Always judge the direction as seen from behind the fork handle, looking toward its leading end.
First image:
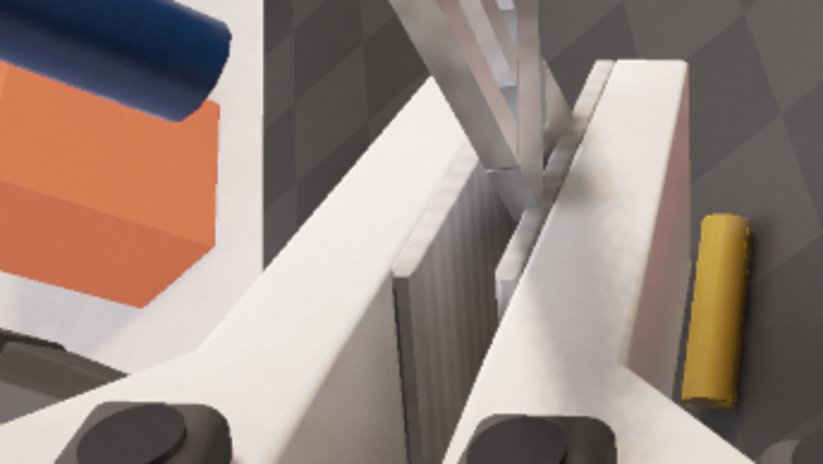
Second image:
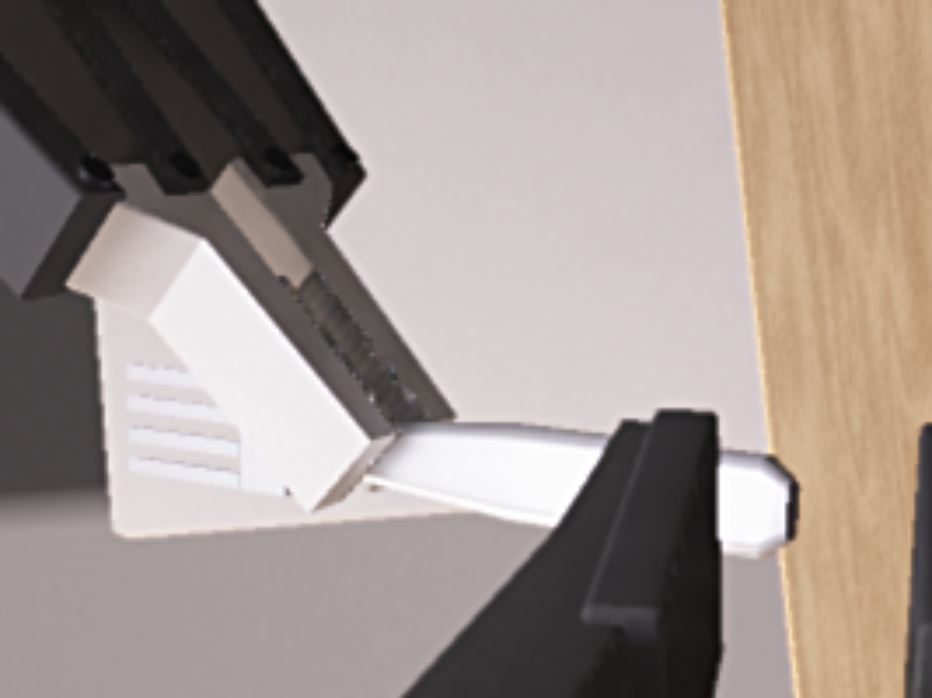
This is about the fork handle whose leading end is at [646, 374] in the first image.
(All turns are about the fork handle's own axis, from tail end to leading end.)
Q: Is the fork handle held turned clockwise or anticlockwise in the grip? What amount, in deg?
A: 11° anticlockwise

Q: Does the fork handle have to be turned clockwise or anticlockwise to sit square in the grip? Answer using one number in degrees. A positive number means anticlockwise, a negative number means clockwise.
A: -11
